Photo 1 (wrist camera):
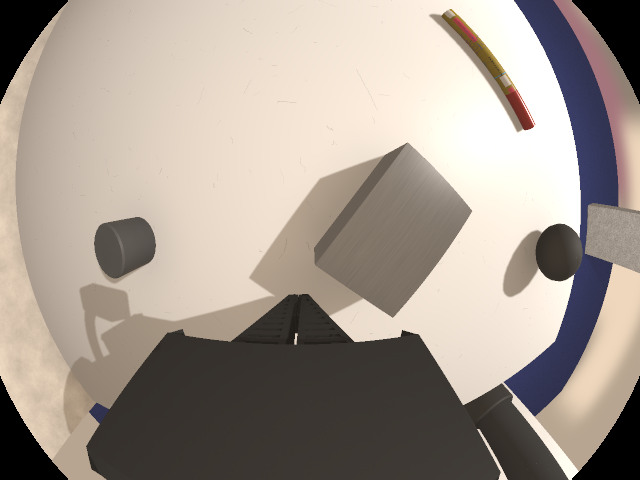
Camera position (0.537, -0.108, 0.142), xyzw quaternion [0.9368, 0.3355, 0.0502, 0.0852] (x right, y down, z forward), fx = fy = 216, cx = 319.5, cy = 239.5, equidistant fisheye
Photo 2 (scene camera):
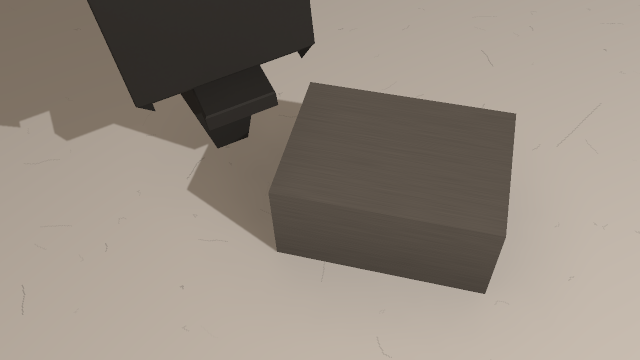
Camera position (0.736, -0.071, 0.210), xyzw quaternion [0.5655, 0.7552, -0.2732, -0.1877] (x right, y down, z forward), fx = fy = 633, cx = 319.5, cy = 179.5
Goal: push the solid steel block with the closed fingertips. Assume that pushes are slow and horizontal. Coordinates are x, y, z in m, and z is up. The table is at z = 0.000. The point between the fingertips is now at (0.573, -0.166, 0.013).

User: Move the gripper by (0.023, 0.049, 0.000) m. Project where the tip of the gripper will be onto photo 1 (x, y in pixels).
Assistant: (374, 269)

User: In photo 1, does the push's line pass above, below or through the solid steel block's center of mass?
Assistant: Below it

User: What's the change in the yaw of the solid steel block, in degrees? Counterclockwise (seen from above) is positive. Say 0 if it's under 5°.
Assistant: 22

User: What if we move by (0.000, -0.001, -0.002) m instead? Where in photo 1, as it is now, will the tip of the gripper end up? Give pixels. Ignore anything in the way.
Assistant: (298, 302)
